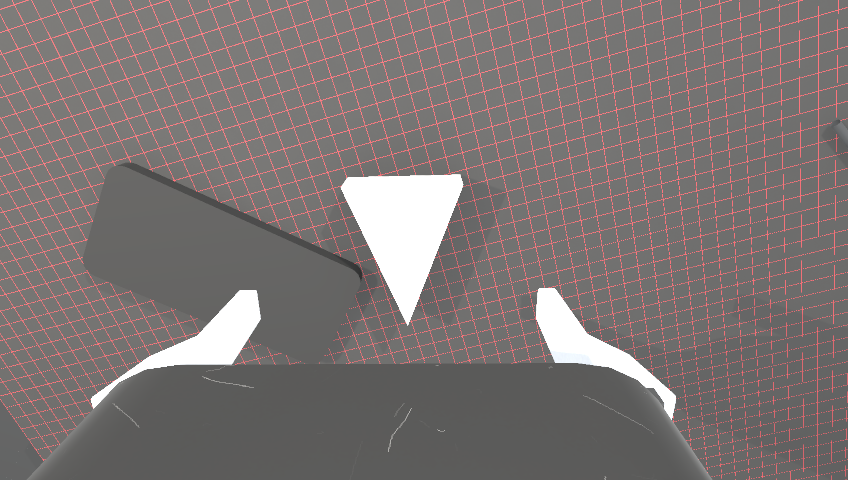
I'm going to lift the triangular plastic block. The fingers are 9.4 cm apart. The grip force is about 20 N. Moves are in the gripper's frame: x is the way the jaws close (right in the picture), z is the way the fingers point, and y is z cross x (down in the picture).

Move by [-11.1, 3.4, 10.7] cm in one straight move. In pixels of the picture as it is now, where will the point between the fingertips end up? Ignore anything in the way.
[213, 269]

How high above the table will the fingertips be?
-0.5 cm

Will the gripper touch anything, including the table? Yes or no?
Yes

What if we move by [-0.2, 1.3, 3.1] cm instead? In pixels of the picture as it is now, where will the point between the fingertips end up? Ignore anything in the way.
[397, 296]
